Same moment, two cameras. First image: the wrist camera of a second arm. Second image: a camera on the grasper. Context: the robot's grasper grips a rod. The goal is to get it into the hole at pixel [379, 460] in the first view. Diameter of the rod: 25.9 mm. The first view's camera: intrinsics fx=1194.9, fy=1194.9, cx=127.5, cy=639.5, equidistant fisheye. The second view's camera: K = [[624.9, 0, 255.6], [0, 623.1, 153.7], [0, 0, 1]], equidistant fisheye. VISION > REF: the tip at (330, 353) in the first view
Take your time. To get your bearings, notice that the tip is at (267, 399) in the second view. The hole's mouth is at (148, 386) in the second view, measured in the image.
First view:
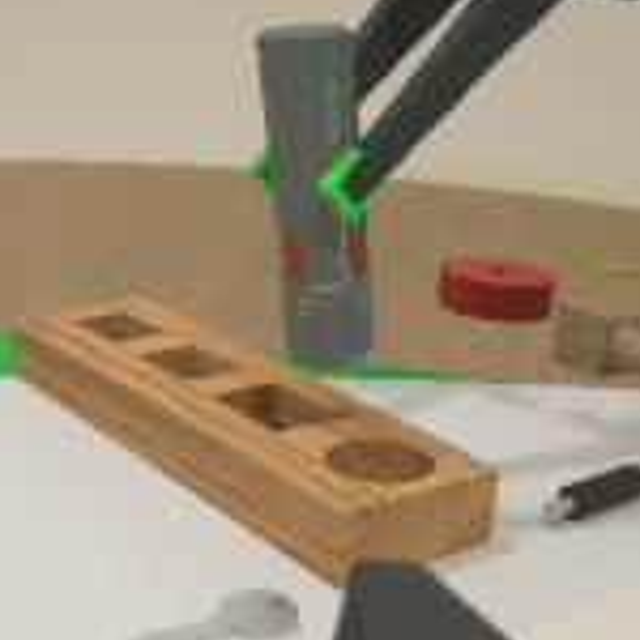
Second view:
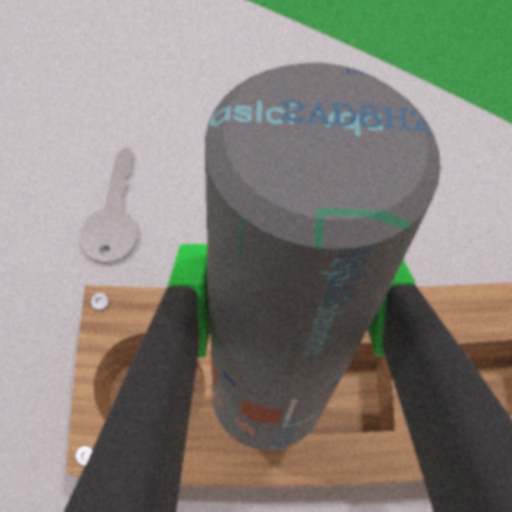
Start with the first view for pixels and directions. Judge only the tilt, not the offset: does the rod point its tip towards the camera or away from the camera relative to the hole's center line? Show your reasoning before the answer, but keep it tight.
If it were straight, the rod would be seen about 72° from end-on
It's seen about 70° from end-on
Its tail end leans 72 - 70 = 2° towards the camera, so its tip points away from the camera
Answer: Away
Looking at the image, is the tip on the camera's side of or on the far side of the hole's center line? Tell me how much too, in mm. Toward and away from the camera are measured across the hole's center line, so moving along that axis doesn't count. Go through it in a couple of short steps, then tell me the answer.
The first view: tip at (330, 353), hole at (379, 460)
The second view: tip at (267, 399), hole at (148, 386)
Let g be the gap along the axis, d the offset away from the first view's camera, and s the offset to the right in the first view
s ≈ -15.9 mm
In the first view it looks 30.1 mm out along the axis: 0.92 g + 0.39 d + 0.01 s = 30.1
In the second view it looks -19.8 mm out along the axis: 0.26 g - 0.96 d - 0.14 s = -19.8
Solving: g = 20.8 mm, d = 28.6 mm
Answer: 28.6 mm to the far side
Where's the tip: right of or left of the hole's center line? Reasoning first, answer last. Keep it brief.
Tip at (330, 353), hole at (379, 460)
Gap along the axis ≈ 20.8 mm
Pushed straight in, it lands at (327, 419)
Its miss has a component of 54.8 px left
Scale that way ≈ 3.45 px/mm
Offset = 54.8 / 3.45 = 15.9 mm
Answer: Left
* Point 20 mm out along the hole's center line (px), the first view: (384, 393)
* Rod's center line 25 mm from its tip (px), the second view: (275, 364)
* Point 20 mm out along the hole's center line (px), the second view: (135, 369)
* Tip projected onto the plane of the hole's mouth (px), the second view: (266, 413)
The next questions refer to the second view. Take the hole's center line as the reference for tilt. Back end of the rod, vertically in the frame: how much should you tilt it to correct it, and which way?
6°, down
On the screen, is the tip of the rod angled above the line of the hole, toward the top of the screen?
No
